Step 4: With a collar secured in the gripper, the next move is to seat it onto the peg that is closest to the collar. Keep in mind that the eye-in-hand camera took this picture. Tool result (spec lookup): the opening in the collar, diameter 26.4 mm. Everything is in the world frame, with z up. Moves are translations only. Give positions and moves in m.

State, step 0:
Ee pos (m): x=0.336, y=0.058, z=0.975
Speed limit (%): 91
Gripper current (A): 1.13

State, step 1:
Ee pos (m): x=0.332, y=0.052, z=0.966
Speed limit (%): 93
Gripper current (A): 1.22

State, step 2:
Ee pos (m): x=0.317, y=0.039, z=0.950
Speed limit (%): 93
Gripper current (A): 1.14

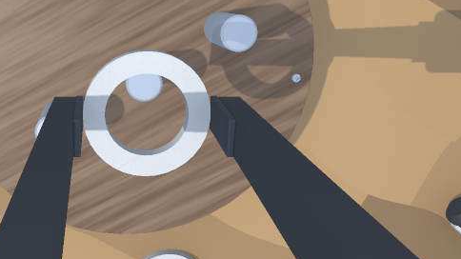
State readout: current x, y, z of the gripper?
x=0.317, y=0.039, z=0.950
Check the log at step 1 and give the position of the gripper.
x=0.332, y=0.052, z=0.966
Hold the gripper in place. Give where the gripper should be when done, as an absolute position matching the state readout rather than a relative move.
x=0.317, y=0.039, z=0.950
